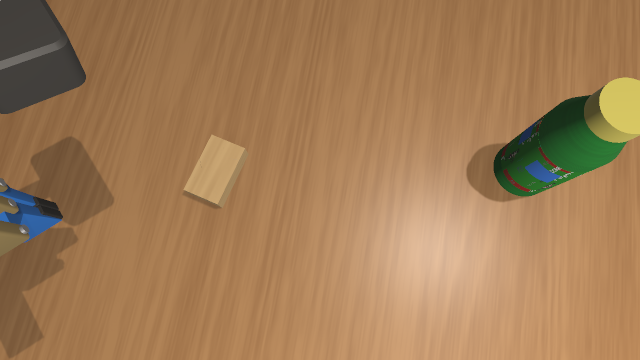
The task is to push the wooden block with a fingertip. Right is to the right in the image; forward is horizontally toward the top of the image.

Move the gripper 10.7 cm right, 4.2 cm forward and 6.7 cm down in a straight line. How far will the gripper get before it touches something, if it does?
About 11.8 cm
